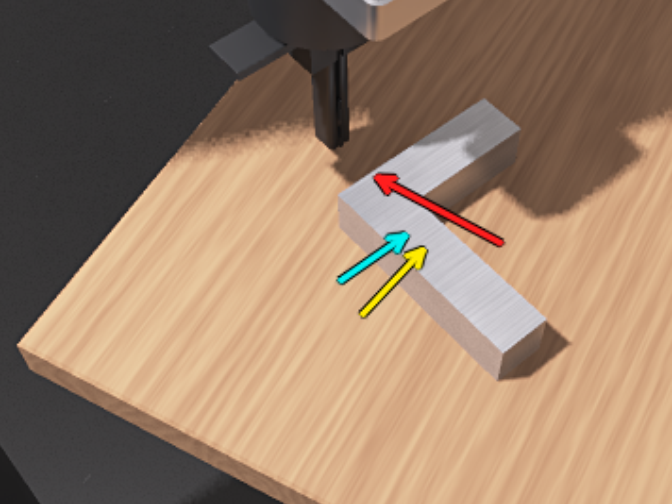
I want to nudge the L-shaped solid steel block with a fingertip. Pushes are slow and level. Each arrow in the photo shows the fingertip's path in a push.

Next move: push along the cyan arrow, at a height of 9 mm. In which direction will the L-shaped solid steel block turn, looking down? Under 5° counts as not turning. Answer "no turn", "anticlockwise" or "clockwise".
clockwise
